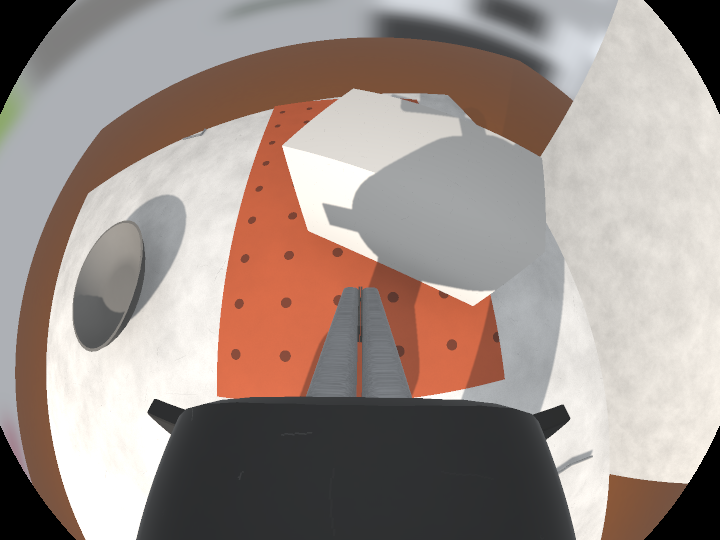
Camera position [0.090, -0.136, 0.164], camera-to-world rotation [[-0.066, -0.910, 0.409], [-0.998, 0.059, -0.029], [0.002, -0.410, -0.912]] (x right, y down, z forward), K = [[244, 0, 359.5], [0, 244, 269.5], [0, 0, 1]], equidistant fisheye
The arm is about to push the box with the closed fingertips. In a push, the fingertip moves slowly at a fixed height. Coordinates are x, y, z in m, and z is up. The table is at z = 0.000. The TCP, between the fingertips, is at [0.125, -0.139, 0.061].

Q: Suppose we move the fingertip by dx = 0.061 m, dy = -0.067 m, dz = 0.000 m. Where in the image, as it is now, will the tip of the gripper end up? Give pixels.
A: [462, 190]

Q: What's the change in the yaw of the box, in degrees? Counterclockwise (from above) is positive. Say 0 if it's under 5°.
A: 27

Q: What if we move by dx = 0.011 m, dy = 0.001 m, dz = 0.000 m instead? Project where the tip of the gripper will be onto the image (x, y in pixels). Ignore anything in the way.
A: [356, 272]

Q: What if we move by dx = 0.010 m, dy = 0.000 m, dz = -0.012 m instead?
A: [358, 283]
